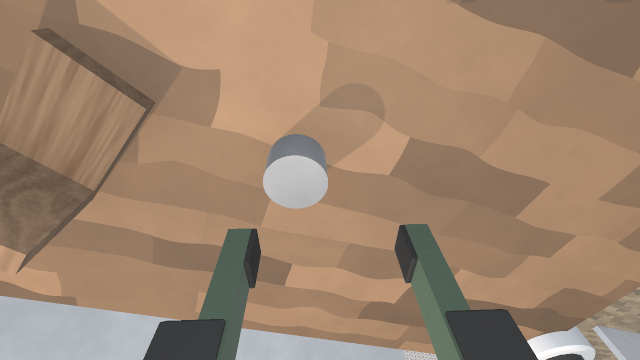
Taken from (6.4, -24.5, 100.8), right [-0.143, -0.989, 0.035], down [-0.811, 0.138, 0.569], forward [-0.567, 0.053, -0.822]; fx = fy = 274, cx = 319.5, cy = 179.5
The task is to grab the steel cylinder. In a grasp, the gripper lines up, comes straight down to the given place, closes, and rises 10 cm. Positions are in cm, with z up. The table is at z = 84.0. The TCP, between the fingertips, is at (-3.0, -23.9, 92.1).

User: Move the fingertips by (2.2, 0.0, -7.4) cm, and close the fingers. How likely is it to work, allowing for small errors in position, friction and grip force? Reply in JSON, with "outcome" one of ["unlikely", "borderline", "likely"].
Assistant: {"outcome": "unlikely"}

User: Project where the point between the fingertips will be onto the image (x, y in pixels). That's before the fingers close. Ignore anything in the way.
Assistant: (316, 128)
